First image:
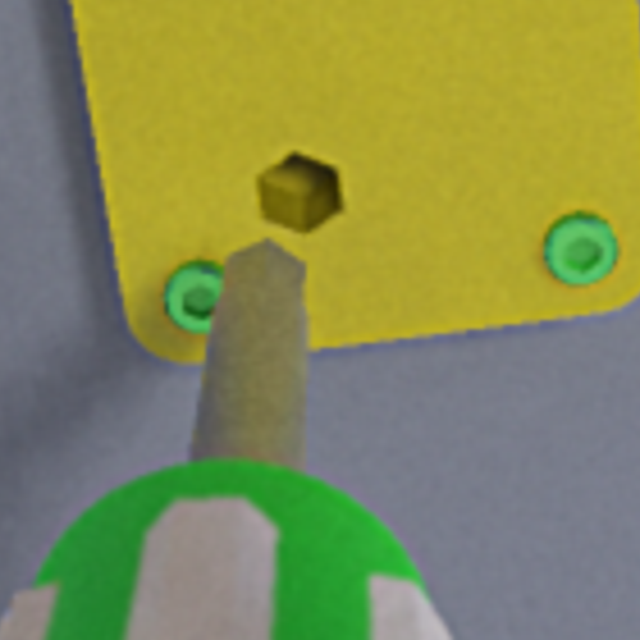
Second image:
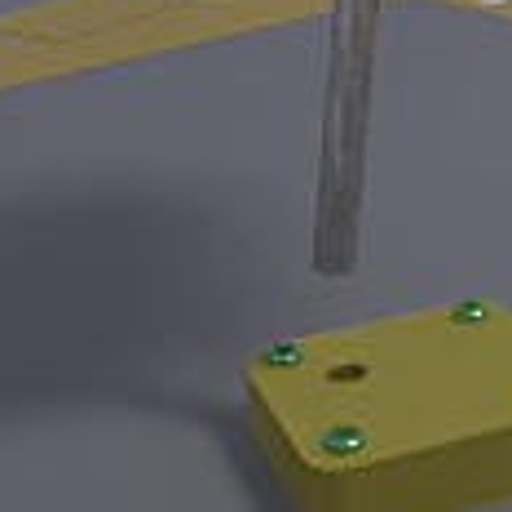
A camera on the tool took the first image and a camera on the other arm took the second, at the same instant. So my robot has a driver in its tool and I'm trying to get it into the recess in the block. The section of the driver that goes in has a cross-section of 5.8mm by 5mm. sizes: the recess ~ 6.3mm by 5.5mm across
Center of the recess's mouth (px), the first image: (299, 195)
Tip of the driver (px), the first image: (264, 280)
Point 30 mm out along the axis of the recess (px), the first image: (307, 406)
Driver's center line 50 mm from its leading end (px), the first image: (236, 573)
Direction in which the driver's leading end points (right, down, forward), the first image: [0.01, -0.15, 0.99]
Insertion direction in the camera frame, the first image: [-0.01, -0.34, 0.94]
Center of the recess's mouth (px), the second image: (345, 372)
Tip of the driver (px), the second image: (333, 270)
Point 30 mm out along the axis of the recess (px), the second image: (322, 159)
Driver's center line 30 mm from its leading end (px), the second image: (352, 46)
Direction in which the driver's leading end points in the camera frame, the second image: [-0.08, 0.97, 0.23]
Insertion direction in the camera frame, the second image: [0.10, 0.95, 0.28]
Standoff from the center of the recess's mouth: 14 mm
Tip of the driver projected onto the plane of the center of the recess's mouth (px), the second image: (343, 364)
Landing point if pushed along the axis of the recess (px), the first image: (263, 193)

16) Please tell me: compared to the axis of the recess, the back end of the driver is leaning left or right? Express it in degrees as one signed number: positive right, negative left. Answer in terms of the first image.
-1

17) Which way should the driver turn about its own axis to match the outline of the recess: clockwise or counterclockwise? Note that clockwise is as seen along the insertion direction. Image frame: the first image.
Counterclockwise

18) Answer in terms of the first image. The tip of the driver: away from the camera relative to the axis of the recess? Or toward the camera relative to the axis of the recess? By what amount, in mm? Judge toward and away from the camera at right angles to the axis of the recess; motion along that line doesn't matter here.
0 mm

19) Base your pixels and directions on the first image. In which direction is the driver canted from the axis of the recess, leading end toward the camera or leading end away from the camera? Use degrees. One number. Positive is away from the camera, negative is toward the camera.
11
